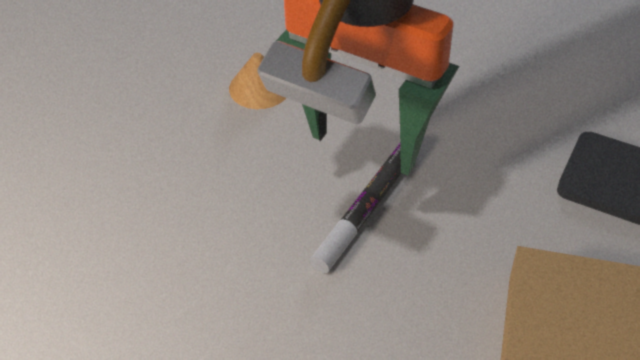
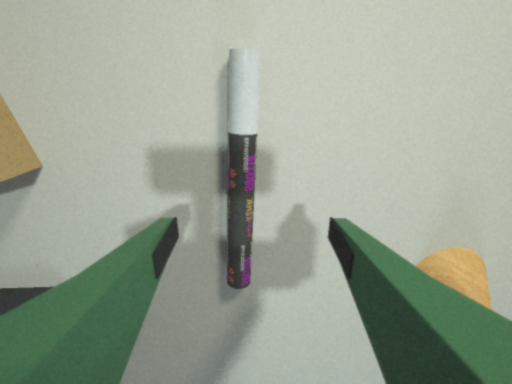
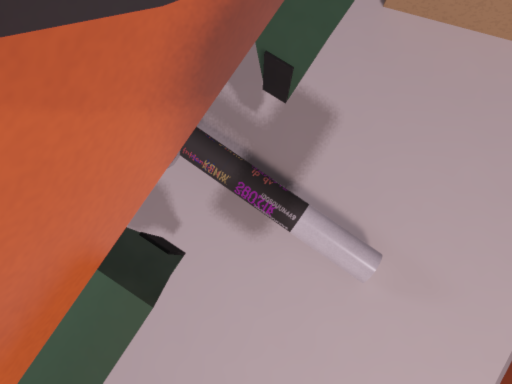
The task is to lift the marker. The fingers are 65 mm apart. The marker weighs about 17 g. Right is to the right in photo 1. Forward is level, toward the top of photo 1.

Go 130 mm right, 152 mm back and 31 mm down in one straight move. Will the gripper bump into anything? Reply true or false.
true
